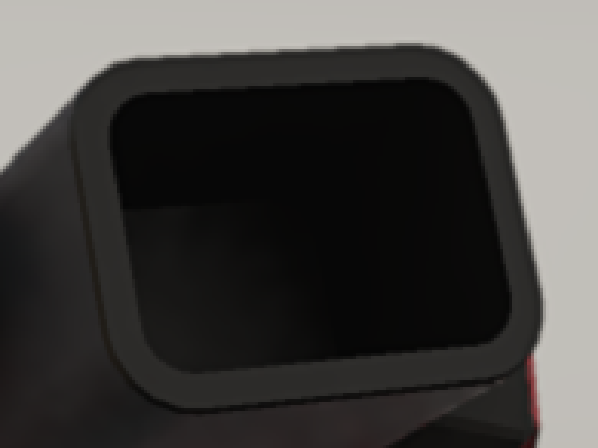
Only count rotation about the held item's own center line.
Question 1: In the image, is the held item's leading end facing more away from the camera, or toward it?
toward

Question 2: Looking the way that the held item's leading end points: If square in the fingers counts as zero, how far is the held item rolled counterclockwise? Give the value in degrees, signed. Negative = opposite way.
-16

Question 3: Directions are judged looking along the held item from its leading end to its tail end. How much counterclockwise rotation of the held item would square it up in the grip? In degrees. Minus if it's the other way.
-16

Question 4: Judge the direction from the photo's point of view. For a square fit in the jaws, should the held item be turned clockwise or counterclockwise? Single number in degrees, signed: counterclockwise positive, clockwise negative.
-16

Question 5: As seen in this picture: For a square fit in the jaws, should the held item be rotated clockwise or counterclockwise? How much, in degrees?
clockwise, 16°
